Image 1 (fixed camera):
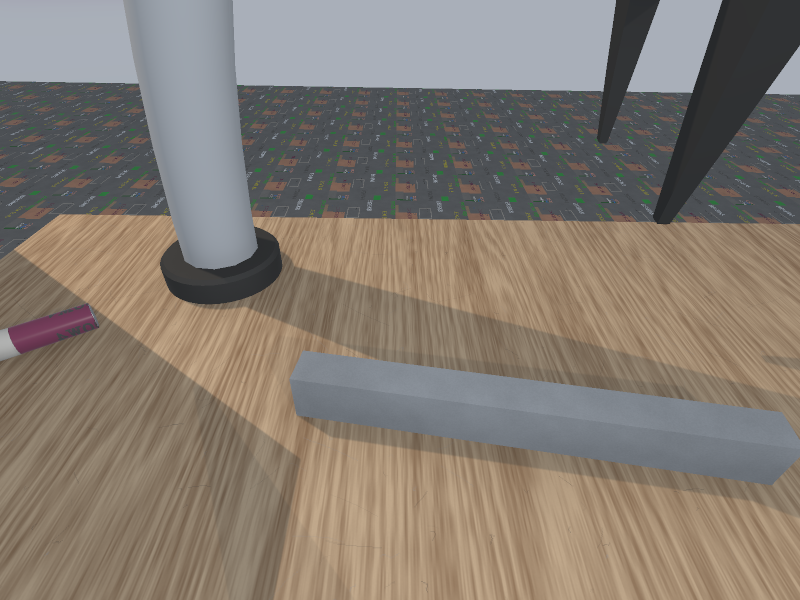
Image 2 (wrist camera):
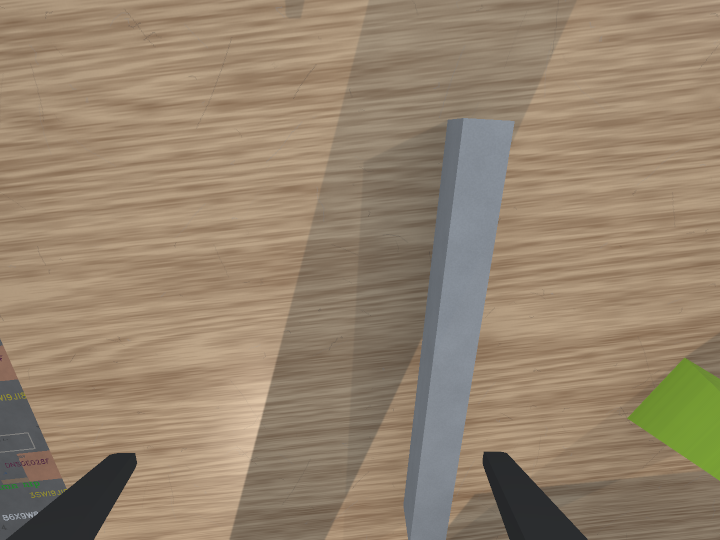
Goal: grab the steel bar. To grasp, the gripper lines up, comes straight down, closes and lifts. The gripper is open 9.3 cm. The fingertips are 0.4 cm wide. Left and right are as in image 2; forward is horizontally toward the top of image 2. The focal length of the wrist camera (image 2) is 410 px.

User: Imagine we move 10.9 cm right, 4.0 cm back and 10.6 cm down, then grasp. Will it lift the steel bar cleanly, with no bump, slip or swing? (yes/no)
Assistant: no

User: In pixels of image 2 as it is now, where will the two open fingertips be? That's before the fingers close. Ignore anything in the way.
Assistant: (445, 366) and (613, 366)

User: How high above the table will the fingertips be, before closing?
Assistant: 1.8 cm

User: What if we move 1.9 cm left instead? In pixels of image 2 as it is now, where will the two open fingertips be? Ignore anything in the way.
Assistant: (64, 459) and (412, 457)

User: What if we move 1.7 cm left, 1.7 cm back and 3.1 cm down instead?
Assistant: (140, 430) and (404, 430)

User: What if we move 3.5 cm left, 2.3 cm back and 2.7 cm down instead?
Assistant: (84, 453) and (353, 452)
